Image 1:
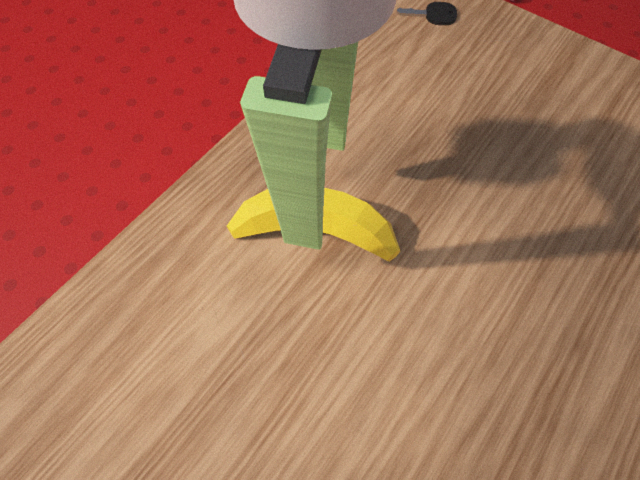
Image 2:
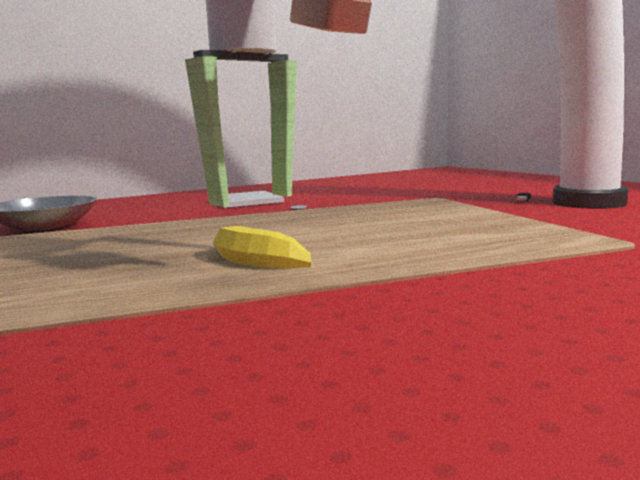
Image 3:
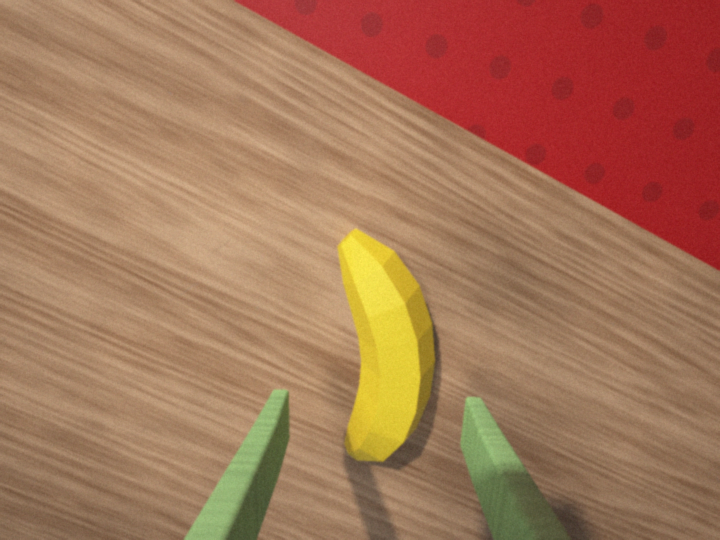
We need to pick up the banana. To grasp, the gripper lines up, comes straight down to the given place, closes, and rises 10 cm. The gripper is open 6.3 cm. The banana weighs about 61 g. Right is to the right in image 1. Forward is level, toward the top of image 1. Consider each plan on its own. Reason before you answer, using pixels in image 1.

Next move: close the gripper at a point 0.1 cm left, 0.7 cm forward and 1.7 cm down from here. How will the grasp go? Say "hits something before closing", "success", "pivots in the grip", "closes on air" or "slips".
Open fingertips: (304, 239) and (325, 155)
Their height above the table: 3.7 cm
Way in: clear.
Between the pads: nothing. They close 0.8 cm short of it.
Answer: closes on air

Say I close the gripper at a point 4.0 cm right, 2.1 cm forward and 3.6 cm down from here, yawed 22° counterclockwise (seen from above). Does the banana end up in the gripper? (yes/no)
Open fingertips: (366, 156) and (386, 233)
Their height above the table: 1.7 cm
Way in: a finger hits the banana at (372, 232).
Answer: no
